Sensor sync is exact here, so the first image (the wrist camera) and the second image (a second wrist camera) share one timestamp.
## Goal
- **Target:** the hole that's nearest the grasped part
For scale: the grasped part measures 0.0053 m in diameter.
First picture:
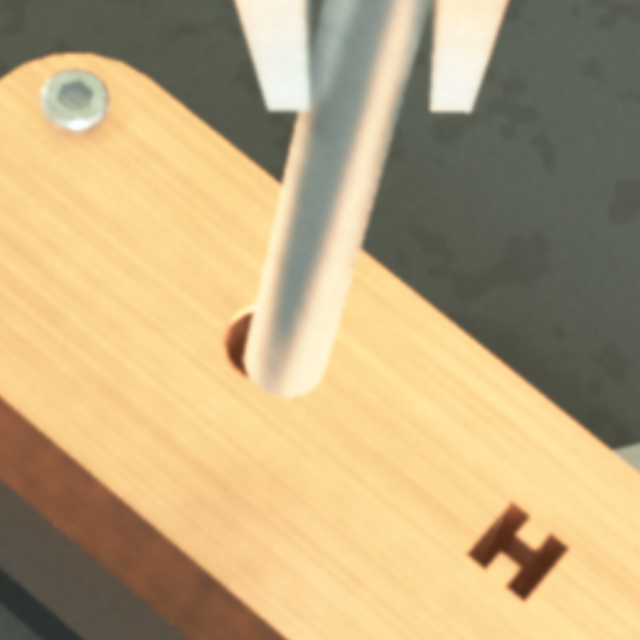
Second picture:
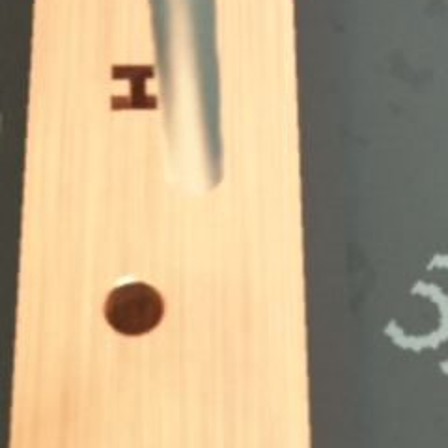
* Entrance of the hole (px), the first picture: [264, 343]
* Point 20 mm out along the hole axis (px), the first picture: [291, 222]
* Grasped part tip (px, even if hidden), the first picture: [284, 363]
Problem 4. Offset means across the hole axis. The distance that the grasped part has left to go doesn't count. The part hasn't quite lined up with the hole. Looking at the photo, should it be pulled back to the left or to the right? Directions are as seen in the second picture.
It should be pulled back to the left.
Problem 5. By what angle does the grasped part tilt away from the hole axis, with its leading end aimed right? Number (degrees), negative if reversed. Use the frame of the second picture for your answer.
0.7
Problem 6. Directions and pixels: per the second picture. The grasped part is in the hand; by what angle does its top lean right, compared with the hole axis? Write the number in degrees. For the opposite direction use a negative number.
-0.7
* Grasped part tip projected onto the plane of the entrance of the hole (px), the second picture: [200, 254]
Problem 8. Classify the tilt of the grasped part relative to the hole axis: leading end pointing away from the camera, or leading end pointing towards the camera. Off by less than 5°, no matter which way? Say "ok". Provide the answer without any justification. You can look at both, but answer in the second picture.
ok
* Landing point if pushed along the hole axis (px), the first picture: [264, 447]
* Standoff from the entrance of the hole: 15 mm
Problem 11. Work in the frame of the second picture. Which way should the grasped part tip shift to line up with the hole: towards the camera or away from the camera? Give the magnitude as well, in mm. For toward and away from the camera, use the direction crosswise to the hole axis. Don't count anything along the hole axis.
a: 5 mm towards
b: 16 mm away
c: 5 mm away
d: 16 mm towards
a
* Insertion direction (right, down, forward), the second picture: [-0.01, 0.61, 0.79]
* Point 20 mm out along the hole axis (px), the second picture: [121, 197]
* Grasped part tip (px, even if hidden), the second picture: [195, 172]
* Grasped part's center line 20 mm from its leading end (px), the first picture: [318, 229]
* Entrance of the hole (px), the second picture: [133, 306]
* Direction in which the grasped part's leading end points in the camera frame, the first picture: [-0.18, 0.50, 0.85]
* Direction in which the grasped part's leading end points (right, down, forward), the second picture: [0.00, 0.60, 0.80]
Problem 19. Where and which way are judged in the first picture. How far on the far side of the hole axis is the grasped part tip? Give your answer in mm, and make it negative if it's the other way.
-8
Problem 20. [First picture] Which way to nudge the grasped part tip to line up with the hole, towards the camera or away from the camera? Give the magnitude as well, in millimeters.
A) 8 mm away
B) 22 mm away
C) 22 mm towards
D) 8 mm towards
A
